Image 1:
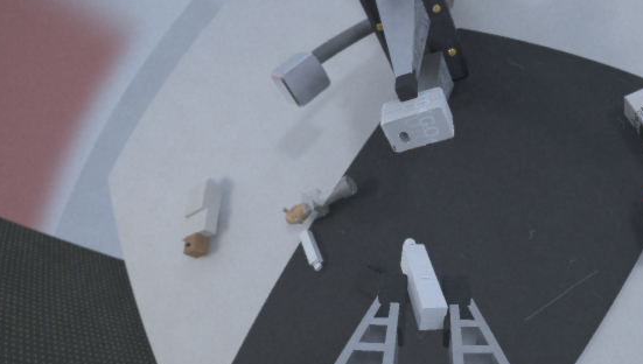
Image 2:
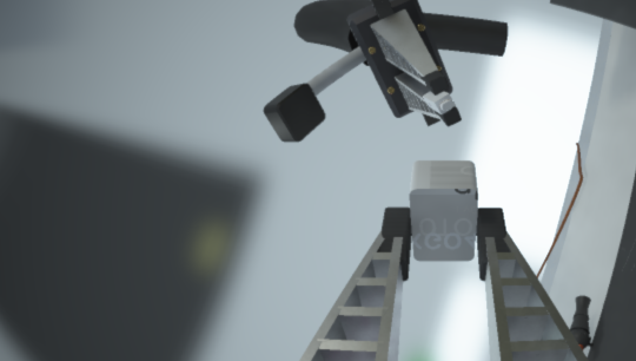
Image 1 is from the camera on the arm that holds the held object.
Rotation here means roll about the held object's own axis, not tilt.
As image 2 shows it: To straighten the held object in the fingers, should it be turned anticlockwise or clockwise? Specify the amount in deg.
clockwise, 7 deg
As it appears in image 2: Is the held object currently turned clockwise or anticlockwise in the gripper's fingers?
anticlockwise
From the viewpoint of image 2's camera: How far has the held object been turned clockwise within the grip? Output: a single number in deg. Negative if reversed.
-7
